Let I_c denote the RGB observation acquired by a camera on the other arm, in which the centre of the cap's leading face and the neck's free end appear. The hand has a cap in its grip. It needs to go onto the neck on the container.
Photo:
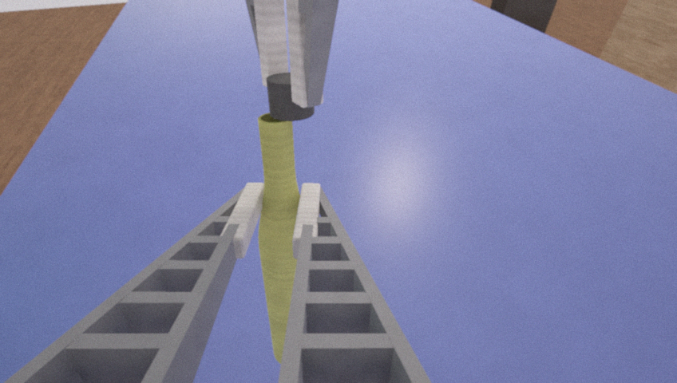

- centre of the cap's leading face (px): (292, 113)

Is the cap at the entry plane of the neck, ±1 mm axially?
yes
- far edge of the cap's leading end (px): (291, 106)
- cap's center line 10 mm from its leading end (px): (290, 81)

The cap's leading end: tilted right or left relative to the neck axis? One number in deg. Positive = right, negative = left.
1
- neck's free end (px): (275, 117)

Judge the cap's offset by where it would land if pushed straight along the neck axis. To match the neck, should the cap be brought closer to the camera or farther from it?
Closer

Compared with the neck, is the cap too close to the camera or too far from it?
Too far
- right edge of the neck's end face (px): (292, 116)

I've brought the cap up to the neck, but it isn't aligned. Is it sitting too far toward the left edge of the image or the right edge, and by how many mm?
The right edge, 5.4 mm

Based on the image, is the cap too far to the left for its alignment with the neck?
No
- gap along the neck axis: 0.2 mm
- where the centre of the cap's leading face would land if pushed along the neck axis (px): (292, 114)

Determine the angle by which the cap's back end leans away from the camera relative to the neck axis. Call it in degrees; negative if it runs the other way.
0
